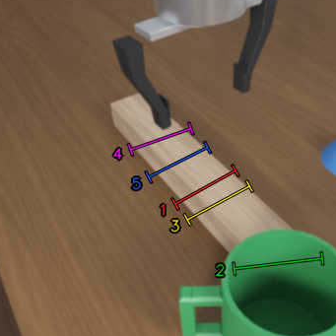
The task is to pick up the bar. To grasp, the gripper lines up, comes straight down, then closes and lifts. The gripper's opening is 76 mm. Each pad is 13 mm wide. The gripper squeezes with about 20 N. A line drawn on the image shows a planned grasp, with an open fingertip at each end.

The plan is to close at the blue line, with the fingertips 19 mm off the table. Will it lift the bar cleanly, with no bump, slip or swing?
Yes
